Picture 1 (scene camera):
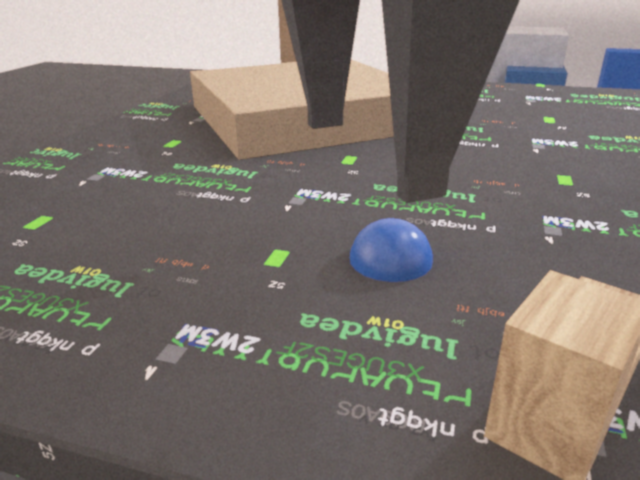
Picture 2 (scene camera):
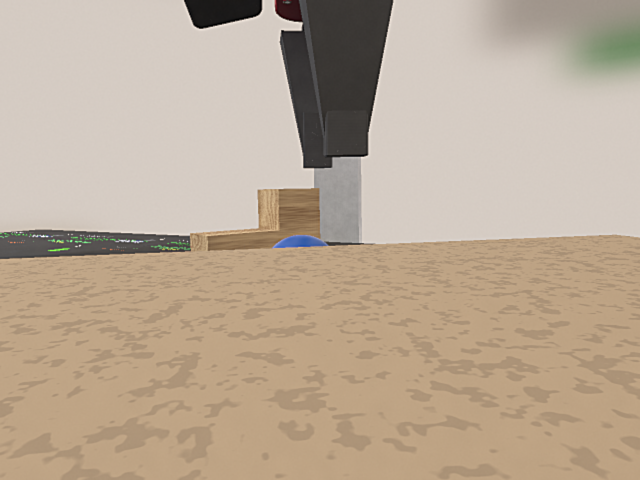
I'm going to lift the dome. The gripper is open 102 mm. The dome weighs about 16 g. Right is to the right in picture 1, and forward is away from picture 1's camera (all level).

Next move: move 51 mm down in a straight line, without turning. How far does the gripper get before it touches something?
All the way
